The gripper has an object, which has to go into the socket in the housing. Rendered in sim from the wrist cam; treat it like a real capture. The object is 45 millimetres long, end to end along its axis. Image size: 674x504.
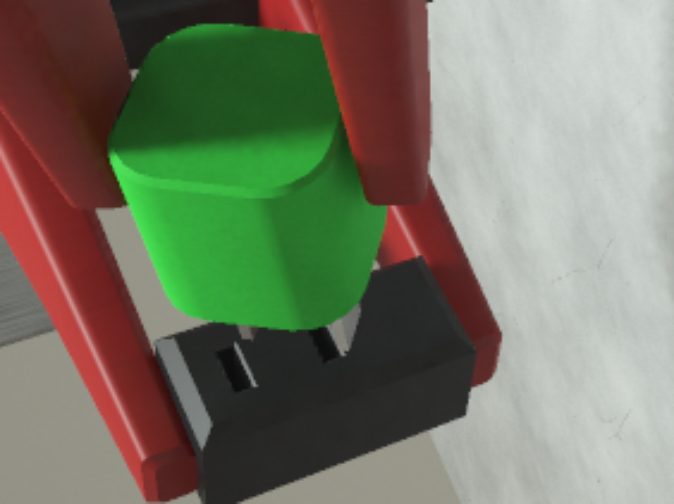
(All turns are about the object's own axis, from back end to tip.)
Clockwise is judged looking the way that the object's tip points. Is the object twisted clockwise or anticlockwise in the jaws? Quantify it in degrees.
clockwise, 9 deg
